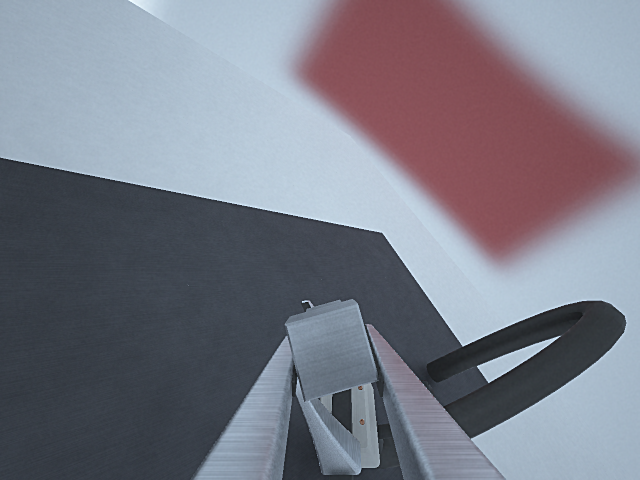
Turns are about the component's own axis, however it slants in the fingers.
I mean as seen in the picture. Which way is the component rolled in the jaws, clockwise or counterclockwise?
counterclockwise
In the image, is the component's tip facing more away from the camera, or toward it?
away
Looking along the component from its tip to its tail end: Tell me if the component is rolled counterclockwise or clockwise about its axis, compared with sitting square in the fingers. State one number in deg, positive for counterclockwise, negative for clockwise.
-15.4
